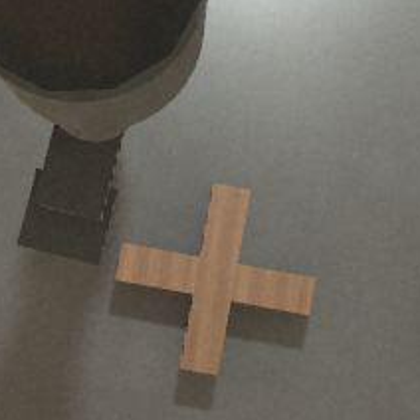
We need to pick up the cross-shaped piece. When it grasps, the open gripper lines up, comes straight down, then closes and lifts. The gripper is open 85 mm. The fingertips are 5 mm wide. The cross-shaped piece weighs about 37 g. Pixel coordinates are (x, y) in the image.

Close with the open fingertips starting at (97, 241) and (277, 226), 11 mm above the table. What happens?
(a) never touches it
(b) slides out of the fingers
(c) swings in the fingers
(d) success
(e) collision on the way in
d
